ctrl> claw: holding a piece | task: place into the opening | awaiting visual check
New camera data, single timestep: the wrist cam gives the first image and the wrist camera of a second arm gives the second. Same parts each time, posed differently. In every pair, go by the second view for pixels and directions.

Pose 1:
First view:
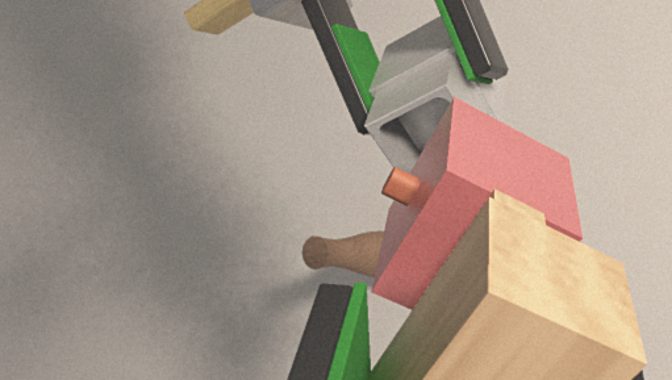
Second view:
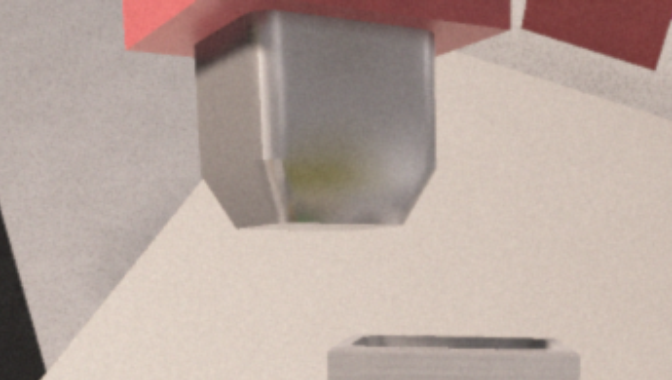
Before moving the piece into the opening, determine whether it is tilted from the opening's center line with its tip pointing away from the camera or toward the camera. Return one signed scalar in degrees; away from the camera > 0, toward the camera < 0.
-0.2

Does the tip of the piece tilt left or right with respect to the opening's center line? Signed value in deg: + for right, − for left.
+1.9

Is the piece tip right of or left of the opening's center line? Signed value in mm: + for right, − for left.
-14

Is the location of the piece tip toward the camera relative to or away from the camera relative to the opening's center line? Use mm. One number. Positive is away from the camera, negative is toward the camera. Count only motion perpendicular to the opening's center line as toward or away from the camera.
+1

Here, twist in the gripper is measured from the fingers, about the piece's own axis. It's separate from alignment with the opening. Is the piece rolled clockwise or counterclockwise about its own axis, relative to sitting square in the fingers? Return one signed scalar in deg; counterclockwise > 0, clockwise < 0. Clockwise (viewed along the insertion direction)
-26.2

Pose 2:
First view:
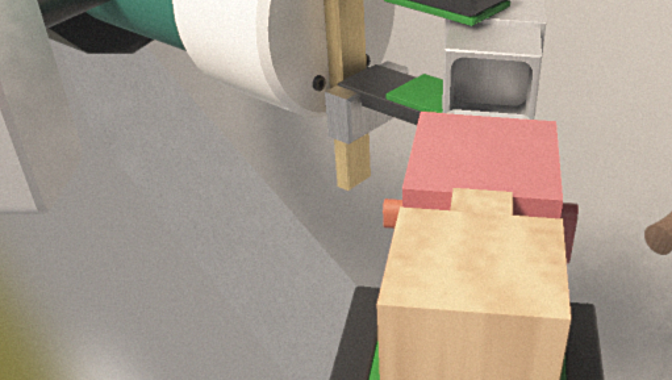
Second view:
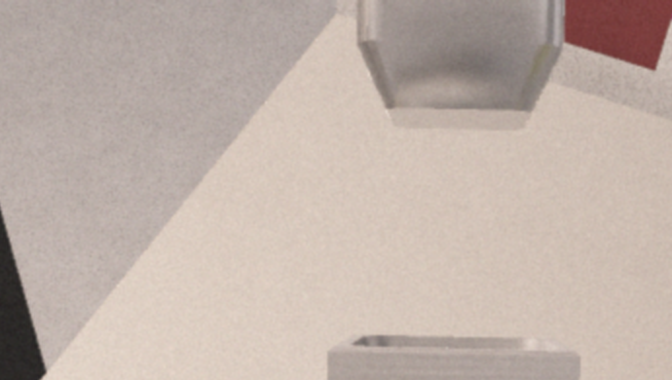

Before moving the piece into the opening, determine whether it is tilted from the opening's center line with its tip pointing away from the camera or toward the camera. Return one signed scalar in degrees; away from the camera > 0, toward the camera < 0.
0.0

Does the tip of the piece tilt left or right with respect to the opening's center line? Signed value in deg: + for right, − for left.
0.0

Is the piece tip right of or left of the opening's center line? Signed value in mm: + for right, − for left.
0

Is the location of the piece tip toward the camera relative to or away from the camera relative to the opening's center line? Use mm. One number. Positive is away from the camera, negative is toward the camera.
0

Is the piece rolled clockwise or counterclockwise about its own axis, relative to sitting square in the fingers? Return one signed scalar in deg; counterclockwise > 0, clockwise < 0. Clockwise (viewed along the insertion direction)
0.0

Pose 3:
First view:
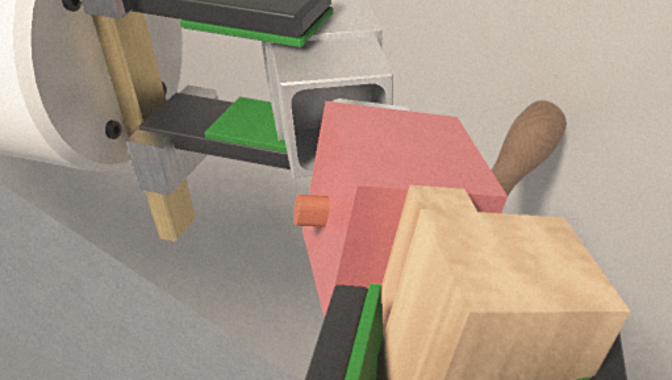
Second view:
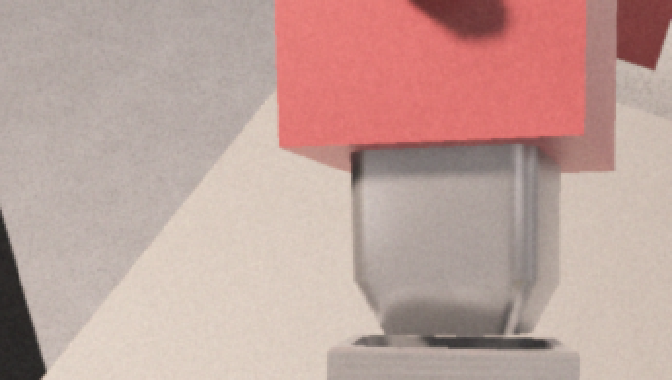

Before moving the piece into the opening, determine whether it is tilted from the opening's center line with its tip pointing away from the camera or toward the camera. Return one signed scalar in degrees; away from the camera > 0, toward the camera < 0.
-1.7

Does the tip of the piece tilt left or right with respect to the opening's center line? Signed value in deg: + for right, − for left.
+1.3

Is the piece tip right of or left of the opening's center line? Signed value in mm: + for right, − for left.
+1

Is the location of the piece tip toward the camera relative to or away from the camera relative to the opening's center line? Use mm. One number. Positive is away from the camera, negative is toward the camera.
+4

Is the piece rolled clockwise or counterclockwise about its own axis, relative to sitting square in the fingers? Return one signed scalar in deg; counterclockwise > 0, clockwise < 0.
-14.3

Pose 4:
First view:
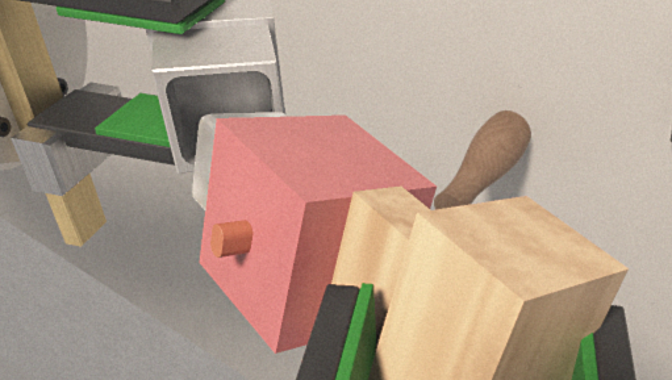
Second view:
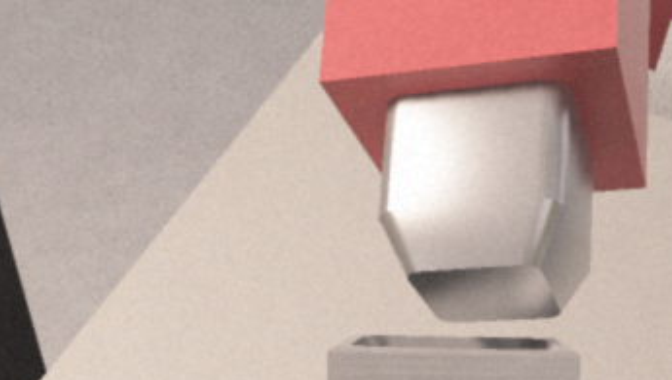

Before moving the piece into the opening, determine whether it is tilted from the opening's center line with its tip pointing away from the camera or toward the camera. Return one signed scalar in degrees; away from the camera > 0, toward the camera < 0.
-23.8

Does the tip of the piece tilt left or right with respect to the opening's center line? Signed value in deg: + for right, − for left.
-2.0

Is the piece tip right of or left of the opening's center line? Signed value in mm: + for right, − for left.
+3

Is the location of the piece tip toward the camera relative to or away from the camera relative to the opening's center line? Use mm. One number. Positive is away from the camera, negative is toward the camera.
0

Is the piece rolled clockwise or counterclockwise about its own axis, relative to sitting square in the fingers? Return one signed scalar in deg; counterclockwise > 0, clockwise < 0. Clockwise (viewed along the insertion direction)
-19.0

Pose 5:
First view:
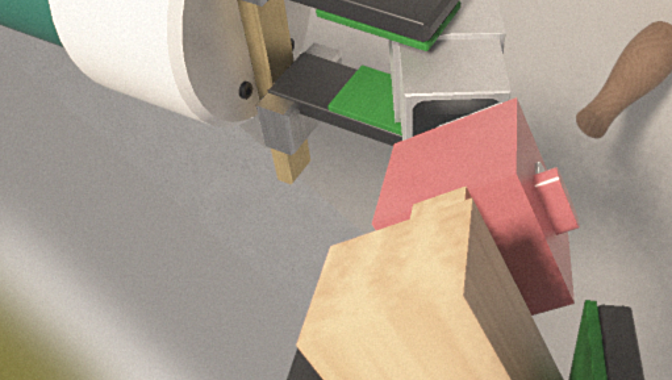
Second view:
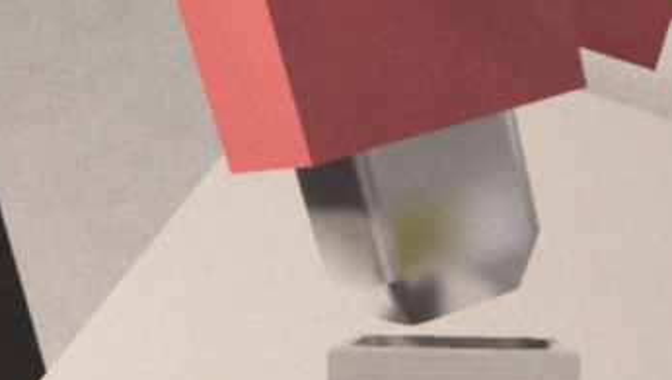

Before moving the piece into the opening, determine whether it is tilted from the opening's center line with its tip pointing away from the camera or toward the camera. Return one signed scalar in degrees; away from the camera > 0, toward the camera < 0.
+10.8

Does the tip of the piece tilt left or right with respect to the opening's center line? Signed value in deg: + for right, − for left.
+15.0

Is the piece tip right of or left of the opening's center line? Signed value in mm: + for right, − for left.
-1

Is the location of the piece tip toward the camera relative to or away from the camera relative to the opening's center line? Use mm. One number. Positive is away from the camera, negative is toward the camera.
+7

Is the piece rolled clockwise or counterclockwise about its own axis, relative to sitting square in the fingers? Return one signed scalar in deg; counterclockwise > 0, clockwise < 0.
+26.6
